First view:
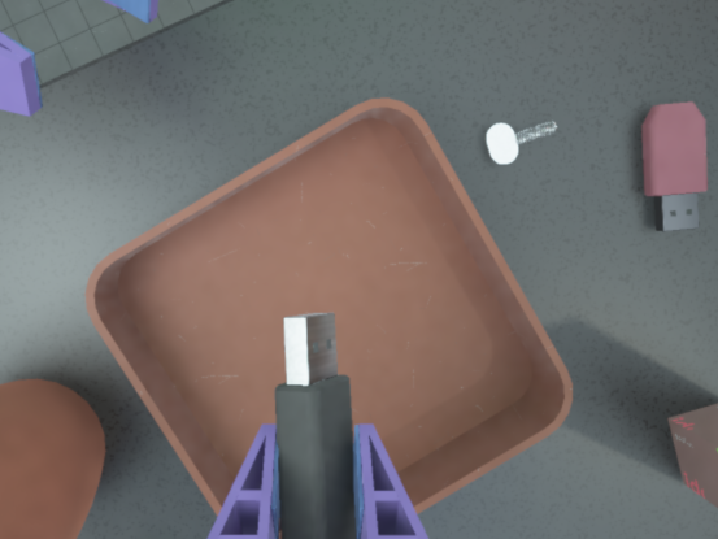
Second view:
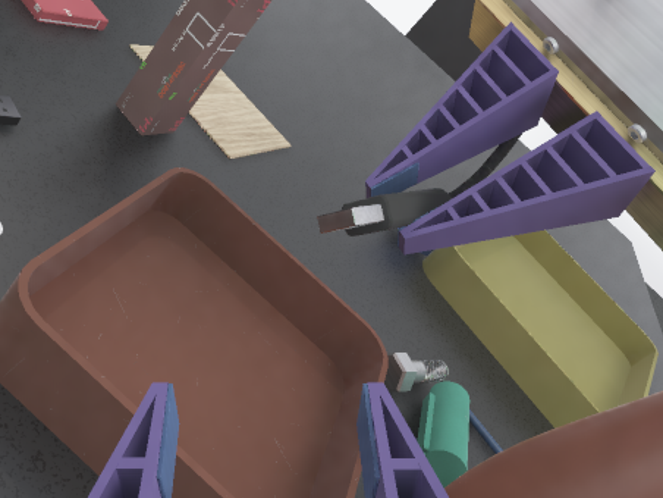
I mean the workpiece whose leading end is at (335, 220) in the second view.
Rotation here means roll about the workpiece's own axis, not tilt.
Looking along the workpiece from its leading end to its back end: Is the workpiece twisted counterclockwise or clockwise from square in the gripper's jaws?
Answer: Clockwise
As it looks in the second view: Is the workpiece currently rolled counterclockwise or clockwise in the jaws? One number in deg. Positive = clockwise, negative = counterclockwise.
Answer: +28
